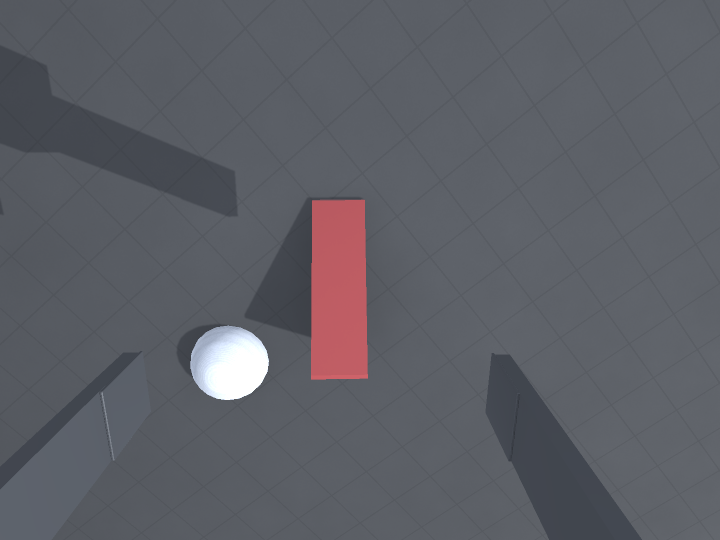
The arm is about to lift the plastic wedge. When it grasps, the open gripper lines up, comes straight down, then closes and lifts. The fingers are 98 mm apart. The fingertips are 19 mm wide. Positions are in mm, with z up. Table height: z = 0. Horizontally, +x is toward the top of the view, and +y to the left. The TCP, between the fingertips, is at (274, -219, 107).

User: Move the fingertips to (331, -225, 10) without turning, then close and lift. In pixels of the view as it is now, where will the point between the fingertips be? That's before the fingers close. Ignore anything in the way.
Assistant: (344, 162)

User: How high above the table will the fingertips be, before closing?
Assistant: 10 mm

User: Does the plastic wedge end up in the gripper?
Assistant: No

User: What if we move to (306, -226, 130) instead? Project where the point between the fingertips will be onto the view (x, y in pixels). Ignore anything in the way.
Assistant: (338, 306)

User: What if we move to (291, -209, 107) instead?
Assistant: (280, 327)

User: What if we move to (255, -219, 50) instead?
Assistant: (330, 350)

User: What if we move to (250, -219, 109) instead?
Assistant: (320, 455)
